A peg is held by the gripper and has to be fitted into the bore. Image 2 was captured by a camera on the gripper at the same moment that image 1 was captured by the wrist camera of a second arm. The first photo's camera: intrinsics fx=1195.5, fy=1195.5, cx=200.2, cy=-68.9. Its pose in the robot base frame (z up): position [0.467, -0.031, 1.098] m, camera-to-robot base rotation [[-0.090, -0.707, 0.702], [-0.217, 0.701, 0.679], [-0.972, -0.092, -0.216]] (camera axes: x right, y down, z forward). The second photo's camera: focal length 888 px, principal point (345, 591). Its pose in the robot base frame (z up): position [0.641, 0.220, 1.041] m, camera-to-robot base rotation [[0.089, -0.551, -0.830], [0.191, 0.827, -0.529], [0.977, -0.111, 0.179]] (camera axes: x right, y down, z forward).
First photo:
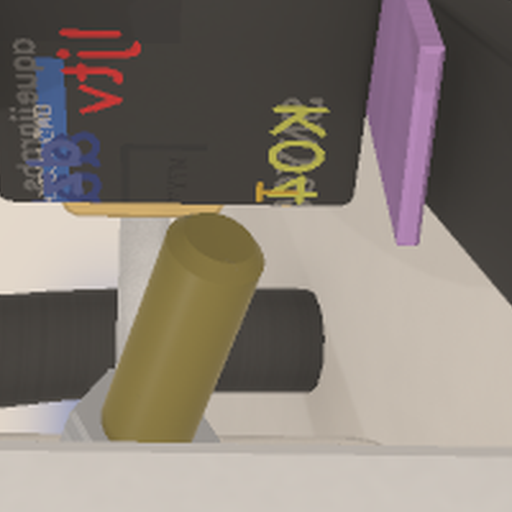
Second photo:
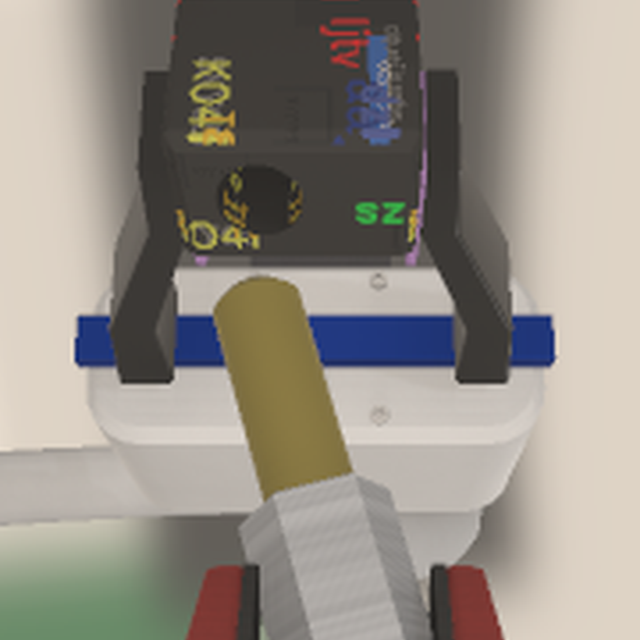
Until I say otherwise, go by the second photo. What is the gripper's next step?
Tilt the peg's rear end 16.9° to the left and 8.7° toward the viewer, pivoting on its tip. Then push it straight in.
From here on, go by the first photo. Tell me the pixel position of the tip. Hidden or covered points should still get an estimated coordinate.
(220, 237)
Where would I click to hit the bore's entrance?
(224, 130)
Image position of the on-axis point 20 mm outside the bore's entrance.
(219, 237)
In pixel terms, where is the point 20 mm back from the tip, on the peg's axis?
(177, 346)
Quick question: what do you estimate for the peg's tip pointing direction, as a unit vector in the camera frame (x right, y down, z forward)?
[0.29, -0.87, -0.39]
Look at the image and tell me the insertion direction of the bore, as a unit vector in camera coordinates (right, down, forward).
[0.03, -0.82, -0.58]
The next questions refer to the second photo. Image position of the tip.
(253, 295)
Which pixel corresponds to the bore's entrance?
(259, 201)
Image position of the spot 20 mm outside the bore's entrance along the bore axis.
(254, 296)
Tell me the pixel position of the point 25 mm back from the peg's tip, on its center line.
(295, 440)
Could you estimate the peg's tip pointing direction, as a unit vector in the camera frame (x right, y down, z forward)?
[-0.27, -0.94, 0.22]
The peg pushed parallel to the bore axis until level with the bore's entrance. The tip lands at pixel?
(258, 201)
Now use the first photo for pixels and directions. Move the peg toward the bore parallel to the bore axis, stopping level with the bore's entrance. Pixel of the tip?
(225, 130)
